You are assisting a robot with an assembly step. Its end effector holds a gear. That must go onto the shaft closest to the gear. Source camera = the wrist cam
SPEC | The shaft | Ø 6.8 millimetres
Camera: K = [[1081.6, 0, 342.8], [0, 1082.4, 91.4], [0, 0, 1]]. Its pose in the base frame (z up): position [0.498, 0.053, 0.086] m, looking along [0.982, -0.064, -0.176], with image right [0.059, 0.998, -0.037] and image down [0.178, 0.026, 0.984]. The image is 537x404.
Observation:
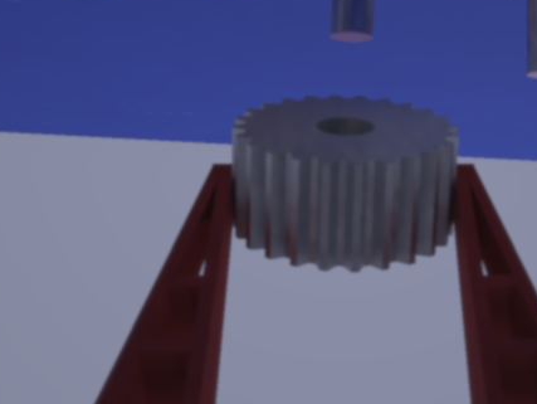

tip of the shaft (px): (351, 37)
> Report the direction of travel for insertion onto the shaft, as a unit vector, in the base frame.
[0.00, 0.00, -1.00]
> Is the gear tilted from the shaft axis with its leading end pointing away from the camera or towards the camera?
towards
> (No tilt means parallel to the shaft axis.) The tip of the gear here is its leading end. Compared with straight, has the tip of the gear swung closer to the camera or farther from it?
closer
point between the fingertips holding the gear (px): (343, 178)
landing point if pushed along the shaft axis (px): (348, 35)
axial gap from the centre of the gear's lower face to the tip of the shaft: 14.5 mm
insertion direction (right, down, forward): [0.04, -0.98, 0.18]
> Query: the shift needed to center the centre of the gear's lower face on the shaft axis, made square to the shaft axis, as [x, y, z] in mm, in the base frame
[1.5, 0.3, 0.0]
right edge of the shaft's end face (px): (373, 37)
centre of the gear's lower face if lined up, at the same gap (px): (348, 127)
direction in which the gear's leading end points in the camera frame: [0.03, -0.96, -0.28]
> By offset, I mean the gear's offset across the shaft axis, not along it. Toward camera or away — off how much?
1.4 mm toward the camera.
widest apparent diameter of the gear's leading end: 202 px
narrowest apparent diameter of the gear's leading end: 62 px
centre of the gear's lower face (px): (345, 126)
